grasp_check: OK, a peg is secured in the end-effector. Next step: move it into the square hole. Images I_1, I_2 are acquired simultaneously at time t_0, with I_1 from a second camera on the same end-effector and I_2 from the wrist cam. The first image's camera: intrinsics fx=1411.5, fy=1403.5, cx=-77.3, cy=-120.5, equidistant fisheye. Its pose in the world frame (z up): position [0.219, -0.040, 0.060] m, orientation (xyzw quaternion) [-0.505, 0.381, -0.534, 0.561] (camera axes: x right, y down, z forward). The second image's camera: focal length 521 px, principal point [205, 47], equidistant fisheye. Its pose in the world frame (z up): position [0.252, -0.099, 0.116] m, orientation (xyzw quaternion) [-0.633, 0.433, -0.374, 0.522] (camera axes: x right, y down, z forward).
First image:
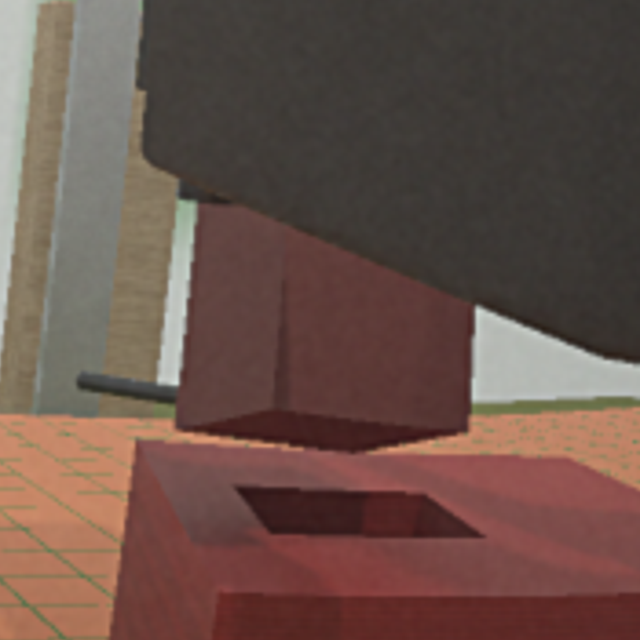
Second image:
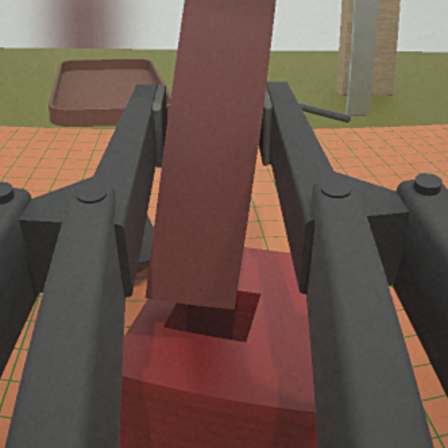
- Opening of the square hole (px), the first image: [353, 511]
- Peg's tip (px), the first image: [317, 433]
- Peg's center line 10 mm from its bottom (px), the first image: [325, 330]
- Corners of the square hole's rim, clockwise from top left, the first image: [231, 484], [423, 492], [488, 538], [269, 533]
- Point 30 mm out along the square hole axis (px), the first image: [389, 205]
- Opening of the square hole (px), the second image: [214, 310]
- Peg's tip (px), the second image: [190, 289]
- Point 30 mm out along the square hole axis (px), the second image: [218, 209]
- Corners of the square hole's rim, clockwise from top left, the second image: [187, 281], [261, 293], [246, 342], [163, 327]
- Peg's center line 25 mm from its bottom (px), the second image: [203, 192]
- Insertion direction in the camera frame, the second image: [-0.02, 0.98, 0.18]
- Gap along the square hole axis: 0.8 cm
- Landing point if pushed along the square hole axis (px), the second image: [189, 314]
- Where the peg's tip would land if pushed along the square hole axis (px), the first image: [305, 518]
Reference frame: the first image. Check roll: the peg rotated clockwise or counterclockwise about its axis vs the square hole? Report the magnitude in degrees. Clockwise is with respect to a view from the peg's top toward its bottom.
15 deg counterclockwise
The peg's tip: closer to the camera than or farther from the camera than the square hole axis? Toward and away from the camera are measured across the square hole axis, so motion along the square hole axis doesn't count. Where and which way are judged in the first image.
Closer
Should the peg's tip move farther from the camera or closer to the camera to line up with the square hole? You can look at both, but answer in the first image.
Farther
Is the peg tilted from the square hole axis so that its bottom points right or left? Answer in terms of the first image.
Right
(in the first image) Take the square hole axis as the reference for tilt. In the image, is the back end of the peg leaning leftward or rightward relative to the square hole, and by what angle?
Leftward, 3°
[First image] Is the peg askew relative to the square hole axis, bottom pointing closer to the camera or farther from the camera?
Closer
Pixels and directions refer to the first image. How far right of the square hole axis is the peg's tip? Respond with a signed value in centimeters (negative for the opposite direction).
-0.4
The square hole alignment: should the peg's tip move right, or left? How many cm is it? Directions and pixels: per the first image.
0.4 cm right
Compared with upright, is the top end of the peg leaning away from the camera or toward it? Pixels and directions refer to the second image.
away
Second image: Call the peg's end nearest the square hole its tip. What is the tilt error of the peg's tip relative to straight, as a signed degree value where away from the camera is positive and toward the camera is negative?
-16°
